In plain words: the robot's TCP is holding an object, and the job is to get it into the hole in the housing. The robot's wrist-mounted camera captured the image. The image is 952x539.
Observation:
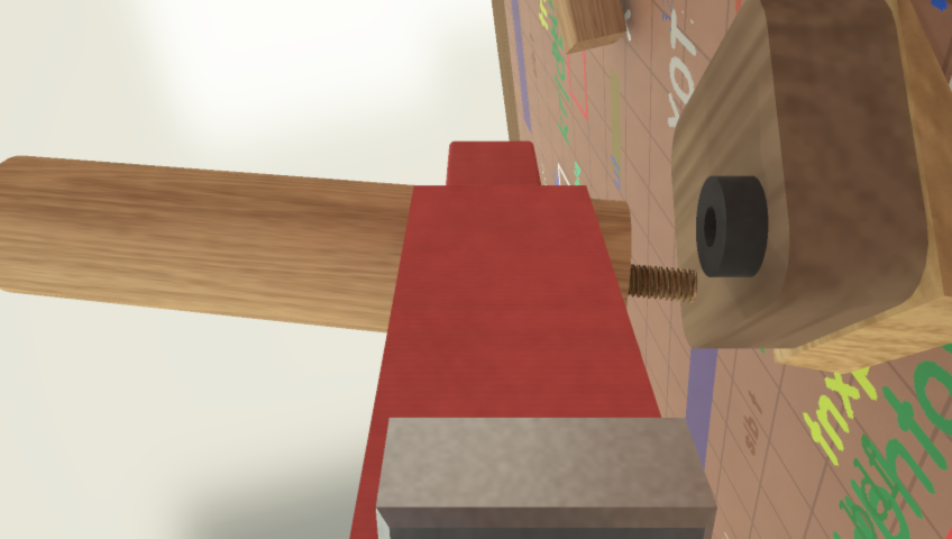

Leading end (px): (693, 286)
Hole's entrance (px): (710, 226)
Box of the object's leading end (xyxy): [689, 269, 697, 302]
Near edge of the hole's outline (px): (716, 225)
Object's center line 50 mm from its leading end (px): (408, 259)
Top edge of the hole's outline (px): (710, 206)
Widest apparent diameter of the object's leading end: 33 px
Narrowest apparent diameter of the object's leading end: 8 px
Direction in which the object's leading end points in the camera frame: [1.00, 0.09, -0.03]
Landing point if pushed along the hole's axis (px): (700, 286)
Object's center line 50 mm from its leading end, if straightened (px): (406, 286)
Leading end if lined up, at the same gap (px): (703, 226)
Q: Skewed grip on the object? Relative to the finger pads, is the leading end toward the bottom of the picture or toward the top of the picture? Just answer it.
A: Down
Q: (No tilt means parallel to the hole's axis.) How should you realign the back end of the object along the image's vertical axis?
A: Tilt it down
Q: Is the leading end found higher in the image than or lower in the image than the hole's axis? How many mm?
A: Lower, 10.1 mm
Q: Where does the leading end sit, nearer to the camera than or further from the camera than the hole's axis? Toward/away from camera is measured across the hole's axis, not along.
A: Further
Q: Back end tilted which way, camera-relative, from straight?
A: Away from the camera.
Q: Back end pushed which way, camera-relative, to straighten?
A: Toward the camera.
